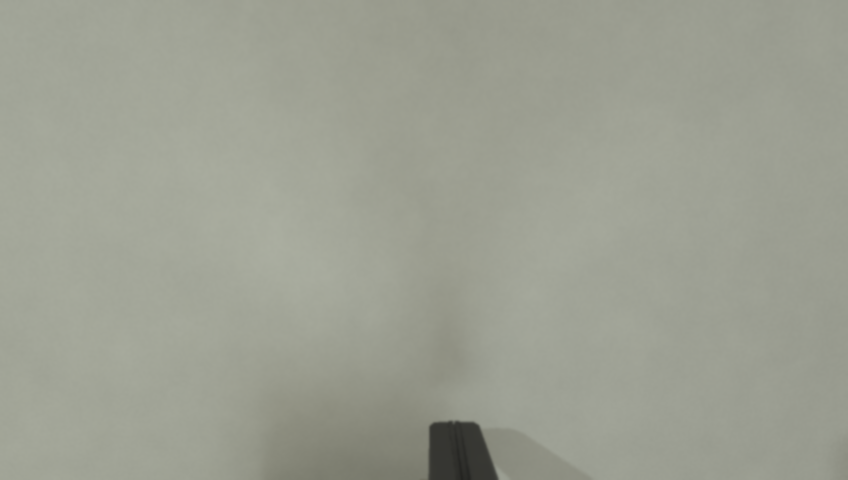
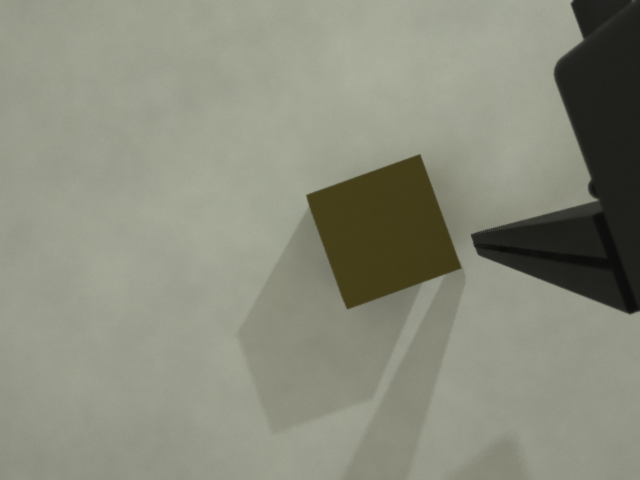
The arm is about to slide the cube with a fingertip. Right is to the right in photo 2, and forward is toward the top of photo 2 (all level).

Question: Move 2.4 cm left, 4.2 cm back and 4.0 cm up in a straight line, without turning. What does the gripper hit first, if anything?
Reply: Nothing
